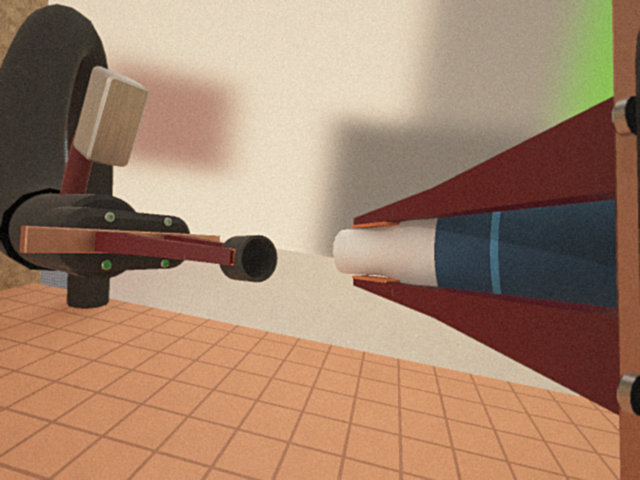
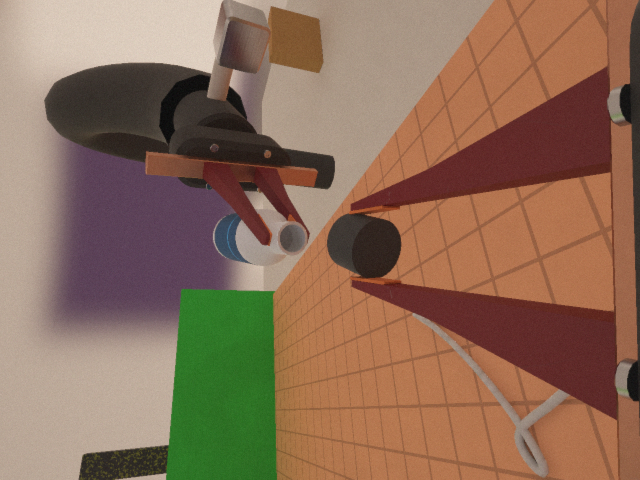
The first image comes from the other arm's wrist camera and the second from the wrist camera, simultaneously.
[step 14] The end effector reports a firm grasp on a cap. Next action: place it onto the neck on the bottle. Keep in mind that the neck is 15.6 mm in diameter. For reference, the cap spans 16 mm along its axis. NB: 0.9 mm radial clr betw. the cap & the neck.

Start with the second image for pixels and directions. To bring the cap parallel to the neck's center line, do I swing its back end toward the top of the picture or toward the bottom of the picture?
Up

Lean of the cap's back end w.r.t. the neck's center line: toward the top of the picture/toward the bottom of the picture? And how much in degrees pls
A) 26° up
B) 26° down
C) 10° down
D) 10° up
C

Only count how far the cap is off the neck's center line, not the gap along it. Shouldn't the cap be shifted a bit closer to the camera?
Yes

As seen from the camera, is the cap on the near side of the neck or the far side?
far
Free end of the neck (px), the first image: (344, 251)
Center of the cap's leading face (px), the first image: (259, 258)
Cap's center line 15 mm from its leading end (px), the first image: (239, 257)
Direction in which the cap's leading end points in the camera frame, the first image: [0.71, -0.02, -0.71]
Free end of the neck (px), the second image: (292, 238)
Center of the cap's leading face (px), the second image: (350, 240)
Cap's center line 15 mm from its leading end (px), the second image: (376, 249)
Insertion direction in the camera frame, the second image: [-0.50, -0.02, 0.87]
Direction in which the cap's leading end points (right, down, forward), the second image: [-0.49, -0.19, 0.85]
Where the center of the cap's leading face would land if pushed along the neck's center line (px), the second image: (299, 238)
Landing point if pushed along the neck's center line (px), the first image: (344, 260)
